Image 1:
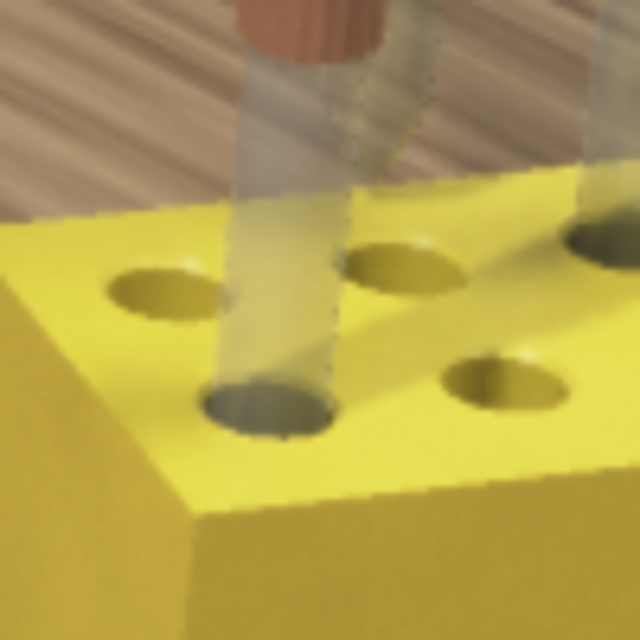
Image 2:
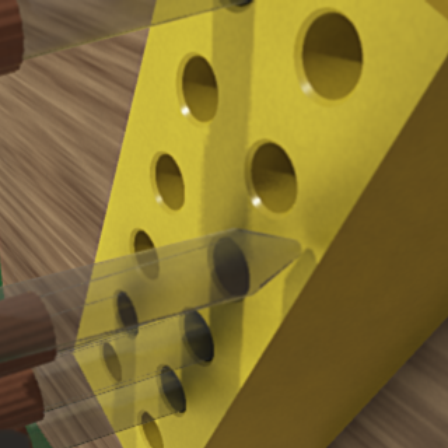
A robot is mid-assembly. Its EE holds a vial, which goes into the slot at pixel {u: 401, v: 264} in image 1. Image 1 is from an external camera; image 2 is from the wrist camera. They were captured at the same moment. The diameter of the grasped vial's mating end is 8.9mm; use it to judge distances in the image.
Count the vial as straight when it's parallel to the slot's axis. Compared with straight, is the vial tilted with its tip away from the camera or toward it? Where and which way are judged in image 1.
It's tilted with its tip away from the camera.

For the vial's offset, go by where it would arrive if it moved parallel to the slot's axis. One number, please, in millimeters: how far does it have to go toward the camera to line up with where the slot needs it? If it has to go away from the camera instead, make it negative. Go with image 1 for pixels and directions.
+10.1 mm

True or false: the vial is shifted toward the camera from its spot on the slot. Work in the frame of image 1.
False

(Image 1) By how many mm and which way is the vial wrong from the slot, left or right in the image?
3.2 mm left

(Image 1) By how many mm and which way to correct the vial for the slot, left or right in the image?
3.2 mm right

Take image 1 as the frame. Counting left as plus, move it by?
-3.2 mm
